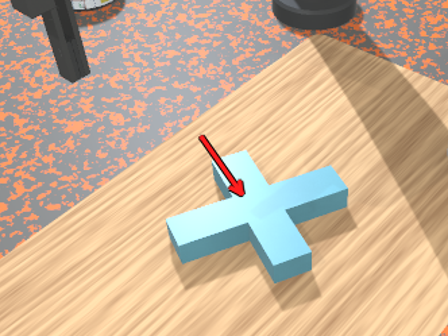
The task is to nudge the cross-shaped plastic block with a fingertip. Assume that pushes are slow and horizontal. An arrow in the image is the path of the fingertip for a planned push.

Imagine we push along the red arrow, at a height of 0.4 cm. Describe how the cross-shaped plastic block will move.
It slides along with almost no turn.
